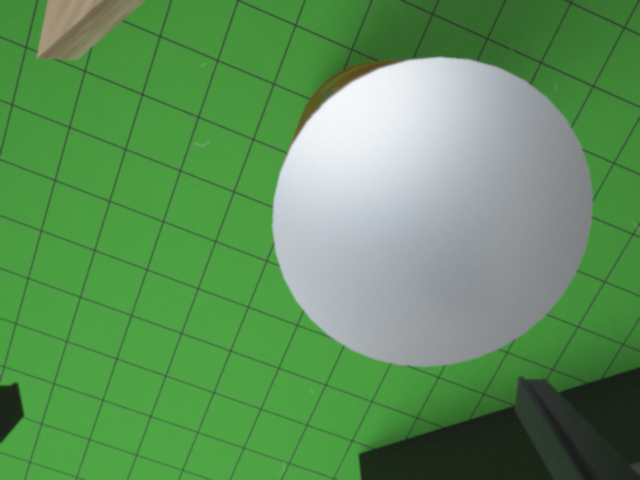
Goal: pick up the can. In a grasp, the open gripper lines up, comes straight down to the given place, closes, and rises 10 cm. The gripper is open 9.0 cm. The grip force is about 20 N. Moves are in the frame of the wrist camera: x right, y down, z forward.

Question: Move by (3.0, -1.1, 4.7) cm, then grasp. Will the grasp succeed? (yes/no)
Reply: no

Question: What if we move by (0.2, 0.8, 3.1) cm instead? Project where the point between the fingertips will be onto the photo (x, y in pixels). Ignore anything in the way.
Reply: (289, 395)

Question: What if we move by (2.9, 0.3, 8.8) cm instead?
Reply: (379, 331)
